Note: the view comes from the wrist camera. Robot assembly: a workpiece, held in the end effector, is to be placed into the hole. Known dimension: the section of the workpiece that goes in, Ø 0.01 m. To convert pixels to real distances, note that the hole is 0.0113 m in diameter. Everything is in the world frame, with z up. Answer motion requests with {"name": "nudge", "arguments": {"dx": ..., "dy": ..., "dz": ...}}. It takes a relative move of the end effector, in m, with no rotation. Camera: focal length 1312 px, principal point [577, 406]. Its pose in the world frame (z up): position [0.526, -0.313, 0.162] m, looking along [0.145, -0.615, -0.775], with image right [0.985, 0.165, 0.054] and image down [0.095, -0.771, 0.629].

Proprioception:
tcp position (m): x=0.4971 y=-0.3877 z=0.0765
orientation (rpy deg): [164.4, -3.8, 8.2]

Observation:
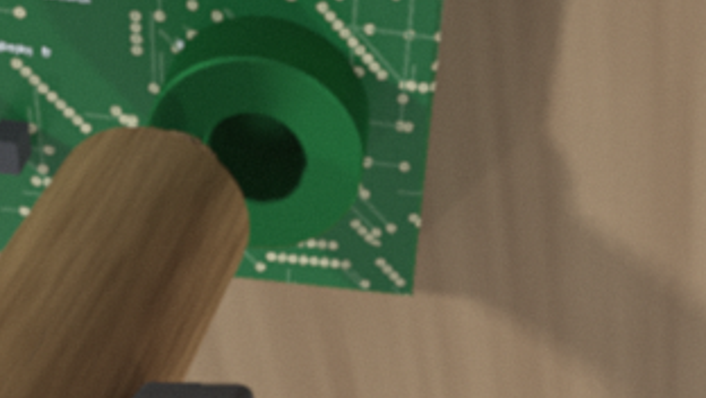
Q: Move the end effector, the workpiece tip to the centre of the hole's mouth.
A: {"name": "nudge", "arguments": {"dx": 0.0079, "dy": 0.0009, "dz": -0.0029}}

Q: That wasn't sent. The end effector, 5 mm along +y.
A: {"name": "nudge", "arguments": {"dx": 0.0000, "dy": 0.0050, "dz": 0.0000}}

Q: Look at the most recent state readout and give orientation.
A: [164.4, -3.8, 8.2]
